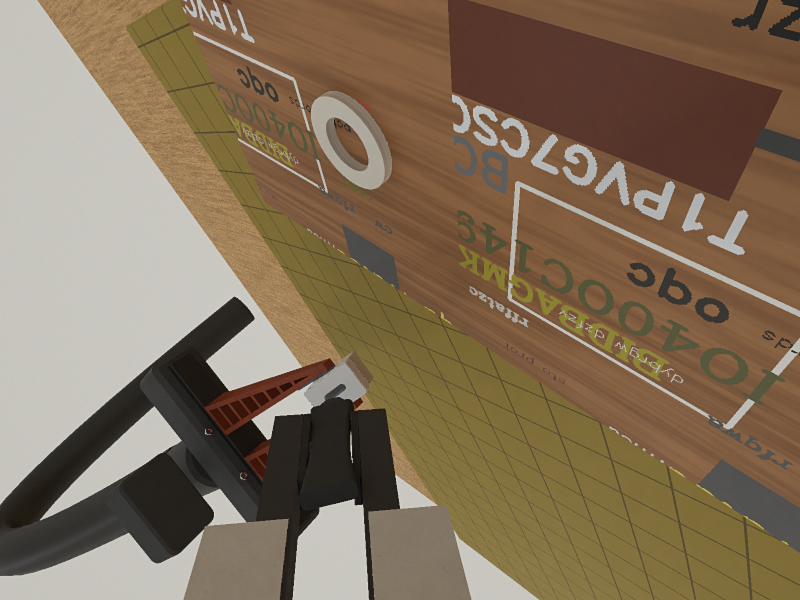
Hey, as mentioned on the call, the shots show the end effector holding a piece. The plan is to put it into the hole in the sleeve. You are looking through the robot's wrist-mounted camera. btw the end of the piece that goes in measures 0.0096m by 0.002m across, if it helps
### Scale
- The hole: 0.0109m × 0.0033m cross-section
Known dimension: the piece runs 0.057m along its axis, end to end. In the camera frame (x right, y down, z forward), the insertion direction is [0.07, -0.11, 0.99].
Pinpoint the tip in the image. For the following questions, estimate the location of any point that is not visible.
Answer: (332, 399)

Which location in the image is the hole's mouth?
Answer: (335, 392)

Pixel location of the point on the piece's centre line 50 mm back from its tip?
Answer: (329, 479)

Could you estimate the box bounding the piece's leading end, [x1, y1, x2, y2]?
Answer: [325, 396, 339, 402]

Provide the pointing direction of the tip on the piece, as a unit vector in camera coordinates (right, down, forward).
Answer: [-0.10, -0.22, 0.97]

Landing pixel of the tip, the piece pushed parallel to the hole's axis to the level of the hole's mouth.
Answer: (354, 366)

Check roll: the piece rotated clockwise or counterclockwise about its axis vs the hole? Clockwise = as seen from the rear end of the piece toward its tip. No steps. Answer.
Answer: Clockwise

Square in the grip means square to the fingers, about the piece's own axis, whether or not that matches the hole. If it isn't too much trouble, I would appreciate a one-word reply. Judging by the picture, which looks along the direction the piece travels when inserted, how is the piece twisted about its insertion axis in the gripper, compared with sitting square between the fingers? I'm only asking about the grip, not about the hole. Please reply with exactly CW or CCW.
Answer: CCW

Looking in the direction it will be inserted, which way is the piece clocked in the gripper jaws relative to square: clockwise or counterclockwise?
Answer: Counterclockwise

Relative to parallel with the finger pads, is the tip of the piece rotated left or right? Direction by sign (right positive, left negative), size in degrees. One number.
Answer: 0

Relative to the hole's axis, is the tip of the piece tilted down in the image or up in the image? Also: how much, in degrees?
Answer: Up, 6 degrees

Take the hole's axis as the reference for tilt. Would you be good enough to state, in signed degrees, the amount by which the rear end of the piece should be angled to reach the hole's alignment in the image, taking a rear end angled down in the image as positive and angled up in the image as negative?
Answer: -6°

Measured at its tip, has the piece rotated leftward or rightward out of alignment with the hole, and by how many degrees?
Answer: Leftward, 10°

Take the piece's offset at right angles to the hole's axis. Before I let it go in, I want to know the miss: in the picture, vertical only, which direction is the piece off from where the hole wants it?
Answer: Up

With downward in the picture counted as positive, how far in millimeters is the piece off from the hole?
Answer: -11.5 mm

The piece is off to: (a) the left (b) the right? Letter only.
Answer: b

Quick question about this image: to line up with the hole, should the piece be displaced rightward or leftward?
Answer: It should be displaced leftward.

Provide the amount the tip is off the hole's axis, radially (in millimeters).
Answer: 14.3 mm
